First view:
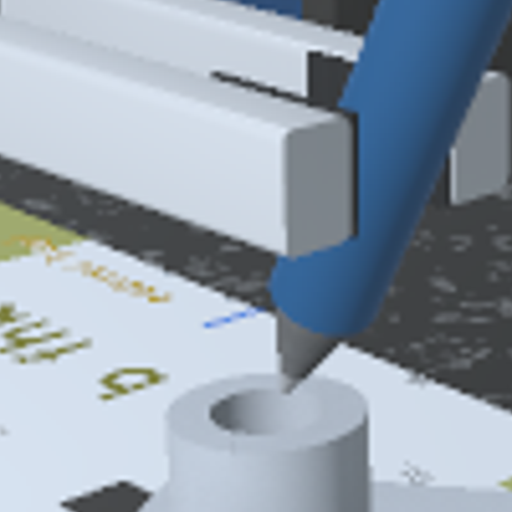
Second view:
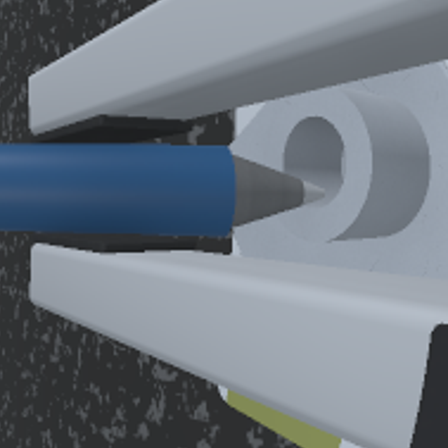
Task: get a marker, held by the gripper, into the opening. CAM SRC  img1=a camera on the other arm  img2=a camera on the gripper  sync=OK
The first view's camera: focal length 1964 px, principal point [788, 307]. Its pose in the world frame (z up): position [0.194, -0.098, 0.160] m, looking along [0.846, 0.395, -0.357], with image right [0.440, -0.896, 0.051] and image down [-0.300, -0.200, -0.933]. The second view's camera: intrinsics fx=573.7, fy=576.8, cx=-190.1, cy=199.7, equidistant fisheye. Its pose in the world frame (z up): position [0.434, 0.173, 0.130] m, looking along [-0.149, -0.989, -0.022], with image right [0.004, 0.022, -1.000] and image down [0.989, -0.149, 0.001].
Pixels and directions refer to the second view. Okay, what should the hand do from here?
Tilt the marker's rear end 29° to the near side, pivoting on its leading end. Shift the marker 6 mm toward the top of the picture and 3 mm to the far side. Then guide it straight in.

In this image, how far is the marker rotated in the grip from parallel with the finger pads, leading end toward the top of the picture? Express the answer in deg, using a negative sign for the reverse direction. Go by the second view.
-1
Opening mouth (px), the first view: [268, 410]
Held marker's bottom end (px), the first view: [284, 390]
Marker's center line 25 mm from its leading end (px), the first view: [330, 282]
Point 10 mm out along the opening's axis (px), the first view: [265, 352]
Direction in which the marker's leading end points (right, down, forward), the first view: [-0.43, 0.69, 0.58]
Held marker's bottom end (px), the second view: [323, 193]
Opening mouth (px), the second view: [313, 162]
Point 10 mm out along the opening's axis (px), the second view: [283, 160]
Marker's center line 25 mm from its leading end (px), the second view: [210, 190]
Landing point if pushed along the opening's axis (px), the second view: [324, 193]
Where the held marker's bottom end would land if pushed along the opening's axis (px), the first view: [284, 394]

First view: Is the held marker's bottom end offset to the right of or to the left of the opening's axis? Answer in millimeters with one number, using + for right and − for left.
3

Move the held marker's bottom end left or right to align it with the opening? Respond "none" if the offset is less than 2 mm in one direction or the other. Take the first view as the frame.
Left
